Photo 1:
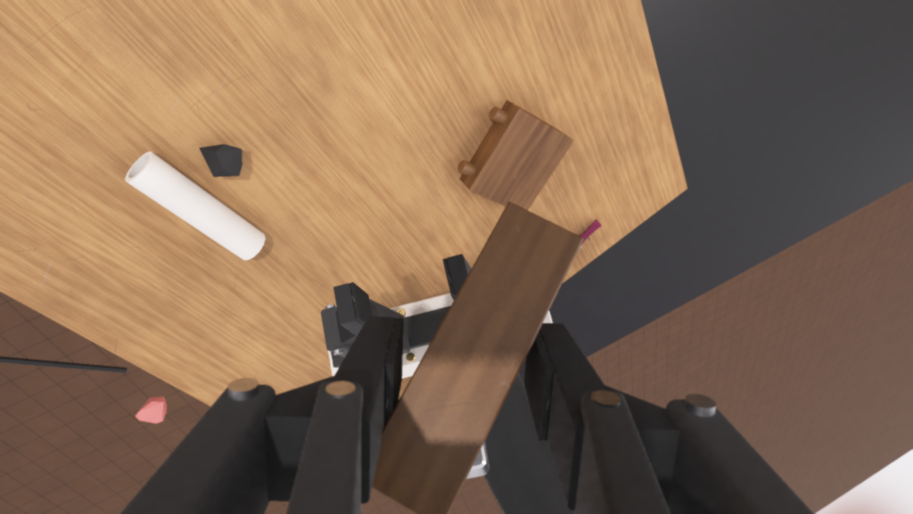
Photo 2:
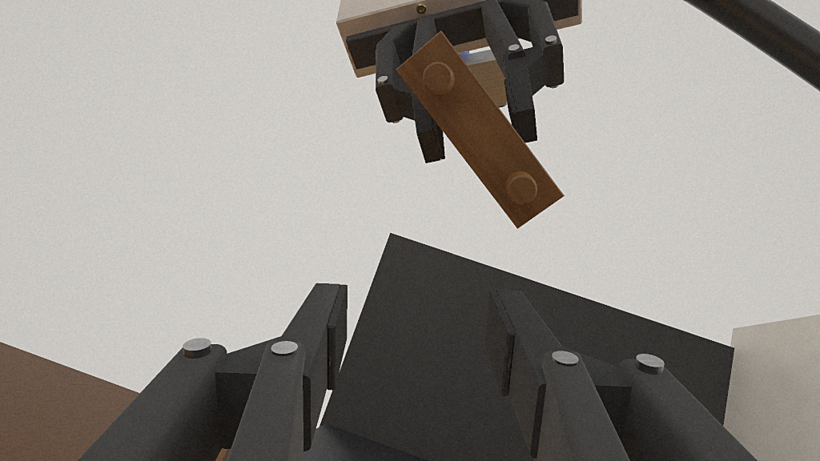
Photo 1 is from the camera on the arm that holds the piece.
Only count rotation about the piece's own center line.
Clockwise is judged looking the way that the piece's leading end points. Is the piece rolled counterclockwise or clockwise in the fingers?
clockwise

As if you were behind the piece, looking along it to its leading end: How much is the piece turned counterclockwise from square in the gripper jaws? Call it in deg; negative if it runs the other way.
-26
